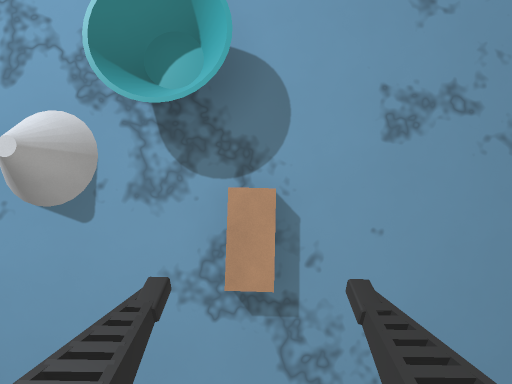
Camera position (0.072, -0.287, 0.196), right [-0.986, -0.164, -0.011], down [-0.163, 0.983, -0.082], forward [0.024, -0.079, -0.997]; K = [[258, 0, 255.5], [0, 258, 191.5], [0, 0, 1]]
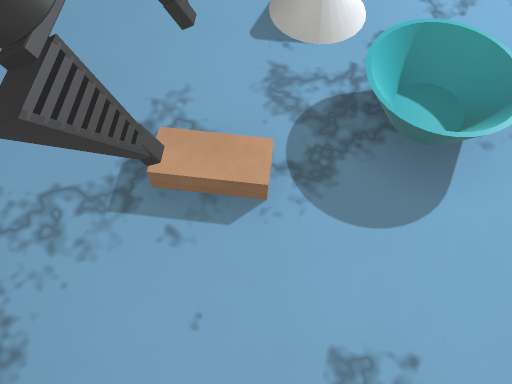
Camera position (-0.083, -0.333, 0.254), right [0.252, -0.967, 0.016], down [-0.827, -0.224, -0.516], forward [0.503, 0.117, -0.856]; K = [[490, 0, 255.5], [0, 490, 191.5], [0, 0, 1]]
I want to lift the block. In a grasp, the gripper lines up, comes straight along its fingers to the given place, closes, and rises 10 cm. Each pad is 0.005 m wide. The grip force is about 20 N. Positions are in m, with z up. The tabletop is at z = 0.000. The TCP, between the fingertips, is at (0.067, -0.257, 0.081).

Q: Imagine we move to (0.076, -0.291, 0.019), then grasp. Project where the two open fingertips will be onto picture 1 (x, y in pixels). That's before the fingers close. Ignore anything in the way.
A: (198, 206) and (308, 207)

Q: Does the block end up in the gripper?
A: No.

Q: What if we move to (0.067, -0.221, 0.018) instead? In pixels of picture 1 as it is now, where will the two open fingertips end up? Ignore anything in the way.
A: (192, 310) and (306, 312)

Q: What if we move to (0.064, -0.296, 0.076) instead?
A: (196, 196) and (359, 197)

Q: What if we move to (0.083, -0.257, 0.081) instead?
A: (135, 277) and (309, 279)

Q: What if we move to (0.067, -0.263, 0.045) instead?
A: (194, 254) and (326, 256)

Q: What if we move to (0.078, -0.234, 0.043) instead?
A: (166, 302) and (298, 303)

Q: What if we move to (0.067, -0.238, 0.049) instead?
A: (184, 300) and (321, 302)

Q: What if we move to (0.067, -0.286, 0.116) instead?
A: (151, 216) and (397, 219)
